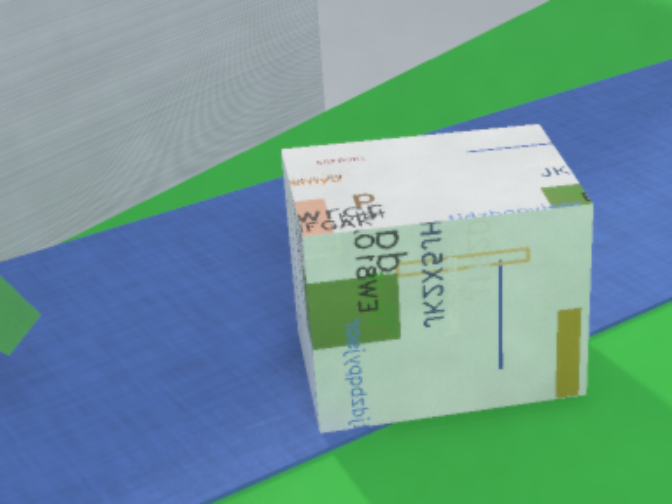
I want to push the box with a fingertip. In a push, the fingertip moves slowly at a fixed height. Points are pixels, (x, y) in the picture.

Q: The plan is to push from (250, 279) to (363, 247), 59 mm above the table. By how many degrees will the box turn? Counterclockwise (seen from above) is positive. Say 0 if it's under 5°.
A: 0
